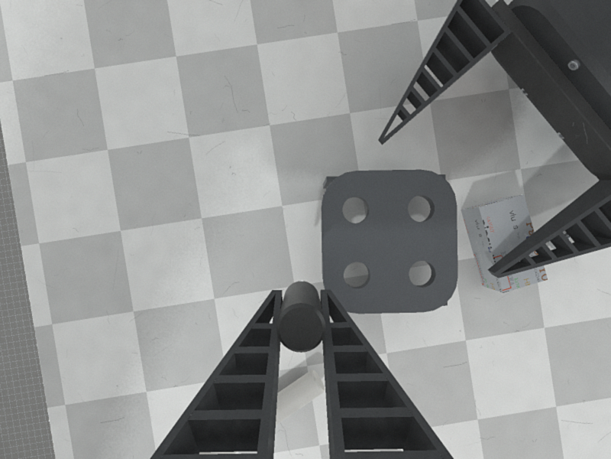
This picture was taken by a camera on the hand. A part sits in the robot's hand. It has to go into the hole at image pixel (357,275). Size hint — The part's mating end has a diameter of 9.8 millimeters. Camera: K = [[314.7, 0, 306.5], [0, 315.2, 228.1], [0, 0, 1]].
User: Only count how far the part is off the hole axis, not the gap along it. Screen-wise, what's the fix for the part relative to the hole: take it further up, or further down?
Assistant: Take it further up on the screen.

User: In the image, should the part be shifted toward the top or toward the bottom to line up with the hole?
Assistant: Toward the top

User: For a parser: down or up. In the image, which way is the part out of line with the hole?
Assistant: down

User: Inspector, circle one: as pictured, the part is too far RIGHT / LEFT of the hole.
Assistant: Left

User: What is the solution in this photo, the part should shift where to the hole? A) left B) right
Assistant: B

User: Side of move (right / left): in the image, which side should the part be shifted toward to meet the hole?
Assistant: Right
